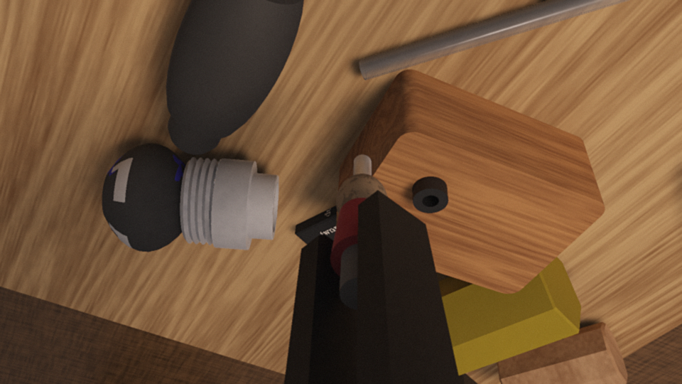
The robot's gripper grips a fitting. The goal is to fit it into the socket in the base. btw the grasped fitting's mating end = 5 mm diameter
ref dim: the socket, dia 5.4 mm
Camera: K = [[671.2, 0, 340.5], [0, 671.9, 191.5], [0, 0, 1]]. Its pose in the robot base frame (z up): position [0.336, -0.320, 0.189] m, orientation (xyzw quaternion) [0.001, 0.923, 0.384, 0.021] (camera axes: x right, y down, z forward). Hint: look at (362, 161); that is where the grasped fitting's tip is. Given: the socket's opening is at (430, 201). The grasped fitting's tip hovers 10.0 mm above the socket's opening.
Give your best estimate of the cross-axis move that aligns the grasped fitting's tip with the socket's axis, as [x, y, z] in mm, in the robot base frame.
[-21.8, 25.9, 0.0]

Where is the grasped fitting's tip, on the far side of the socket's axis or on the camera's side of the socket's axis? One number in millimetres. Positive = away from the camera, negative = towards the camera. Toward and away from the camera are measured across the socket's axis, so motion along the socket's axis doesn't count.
-27

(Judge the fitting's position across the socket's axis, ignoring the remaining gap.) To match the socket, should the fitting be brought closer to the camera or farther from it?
Farther

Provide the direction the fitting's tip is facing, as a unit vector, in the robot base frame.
[0.01, 0.22, -0.98]

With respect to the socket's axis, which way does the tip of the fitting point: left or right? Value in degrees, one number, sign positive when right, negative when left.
-1

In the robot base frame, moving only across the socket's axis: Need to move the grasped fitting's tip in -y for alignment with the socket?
no

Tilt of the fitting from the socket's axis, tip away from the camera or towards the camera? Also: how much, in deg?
away, 13°

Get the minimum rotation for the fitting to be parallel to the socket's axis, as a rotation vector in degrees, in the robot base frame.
[-13, 1, 0]
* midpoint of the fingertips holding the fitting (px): (362, 232)
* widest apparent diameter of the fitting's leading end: 17 px
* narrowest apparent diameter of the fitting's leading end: 15 px
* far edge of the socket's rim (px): (430, 206)
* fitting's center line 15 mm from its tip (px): (362, 190)
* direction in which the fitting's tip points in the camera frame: [0.03, -0.54, 0.84]
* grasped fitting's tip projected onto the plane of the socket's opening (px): (363, 138)
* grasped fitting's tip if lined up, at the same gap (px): (432, 224)
